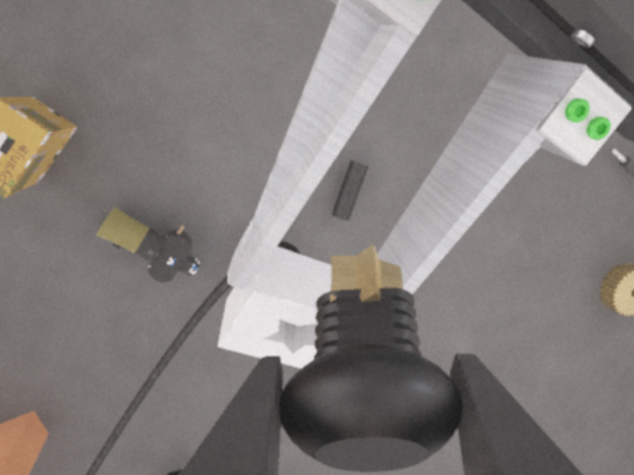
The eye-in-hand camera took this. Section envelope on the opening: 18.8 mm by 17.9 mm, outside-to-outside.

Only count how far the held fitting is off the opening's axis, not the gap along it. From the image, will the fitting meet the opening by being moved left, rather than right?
Yes

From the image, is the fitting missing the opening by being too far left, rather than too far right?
No

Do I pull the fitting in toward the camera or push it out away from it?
Push it out away from the camera, 38.4 mm.

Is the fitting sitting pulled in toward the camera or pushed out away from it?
Pulled in toward the camera, 38.4 mm.

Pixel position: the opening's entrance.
(296, 336)

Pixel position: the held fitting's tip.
(363, 267)

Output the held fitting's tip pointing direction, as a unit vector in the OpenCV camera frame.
[0.01, -0.72, 0.69]

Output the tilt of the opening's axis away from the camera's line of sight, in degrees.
58.1°

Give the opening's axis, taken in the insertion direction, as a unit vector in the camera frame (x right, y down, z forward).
[0.01, -0.73, 0.68]

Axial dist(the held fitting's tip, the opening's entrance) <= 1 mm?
No

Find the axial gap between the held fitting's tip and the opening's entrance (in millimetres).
6.8 mm
